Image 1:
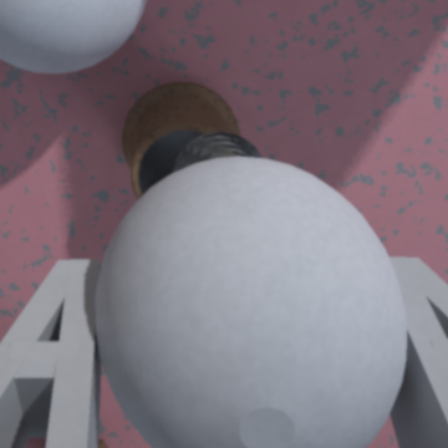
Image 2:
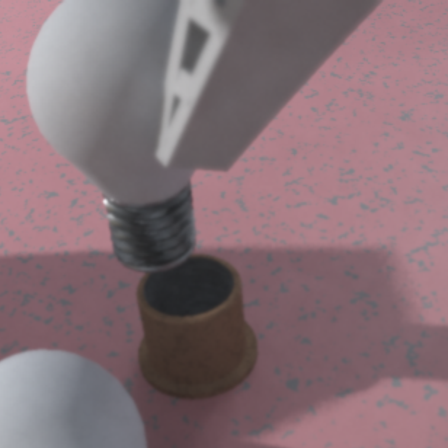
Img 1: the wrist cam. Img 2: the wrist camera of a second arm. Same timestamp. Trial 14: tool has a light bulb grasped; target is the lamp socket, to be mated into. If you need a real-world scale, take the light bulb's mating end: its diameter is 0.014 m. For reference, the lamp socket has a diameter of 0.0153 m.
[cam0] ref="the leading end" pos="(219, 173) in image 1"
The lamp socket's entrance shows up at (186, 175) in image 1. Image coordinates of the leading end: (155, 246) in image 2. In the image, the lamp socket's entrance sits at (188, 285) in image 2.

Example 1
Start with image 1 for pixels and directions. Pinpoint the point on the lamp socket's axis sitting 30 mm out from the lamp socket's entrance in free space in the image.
(202, 290)
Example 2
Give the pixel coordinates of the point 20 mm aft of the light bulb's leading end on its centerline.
(232, 246)
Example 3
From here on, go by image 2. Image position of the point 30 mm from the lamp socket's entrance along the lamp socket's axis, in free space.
(168, 127)
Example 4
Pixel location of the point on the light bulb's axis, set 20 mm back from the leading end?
(140, 144)
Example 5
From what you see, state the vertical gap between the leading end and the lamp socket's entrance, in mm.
6.5
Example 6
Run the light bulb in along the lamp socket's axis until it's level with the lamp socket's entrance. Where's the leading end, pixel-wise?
(160, 277)
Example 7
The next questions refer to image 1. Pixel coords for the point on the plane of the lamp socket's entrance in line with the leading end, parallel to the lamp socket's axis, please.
(214, 156)
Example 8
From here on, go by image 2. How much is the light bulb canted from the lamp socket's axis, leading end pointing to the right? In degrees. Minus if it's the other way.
-1
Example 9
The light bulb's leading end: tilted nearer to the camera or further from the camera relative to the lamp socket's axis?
further
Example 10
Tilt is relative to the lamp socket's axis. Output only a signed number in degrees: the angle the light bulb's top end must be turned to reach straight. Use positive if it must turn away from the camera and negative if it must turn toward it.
2
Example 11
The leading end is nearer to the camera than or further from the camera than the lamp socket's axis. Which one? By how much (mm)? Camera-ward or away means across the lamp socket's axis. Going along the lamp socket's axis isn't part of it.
3.3 mm further
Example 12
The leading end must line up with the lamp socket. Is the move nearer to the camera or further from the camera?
nearer
